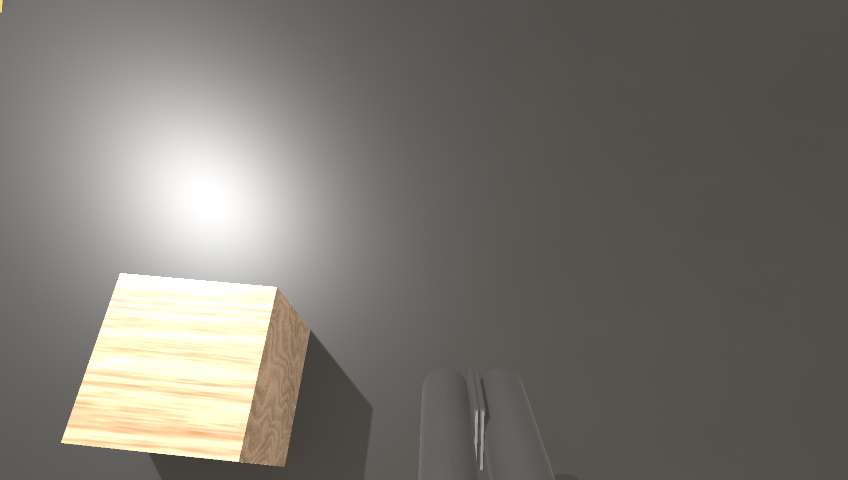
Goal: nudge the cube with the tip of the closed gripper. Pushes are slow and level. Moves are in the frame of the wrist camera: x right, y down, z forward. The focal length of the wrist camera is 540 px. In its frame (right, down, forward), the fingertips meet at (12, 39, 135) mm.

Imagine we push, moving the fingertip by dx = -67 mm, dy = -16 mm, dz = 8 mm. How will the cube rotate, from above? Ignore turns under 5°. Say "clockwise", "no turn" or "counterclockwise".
counterclockwise

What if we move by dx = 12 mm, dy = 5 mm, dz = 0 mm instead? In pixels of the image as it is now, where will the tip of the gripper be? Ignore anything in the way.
(521, 413)
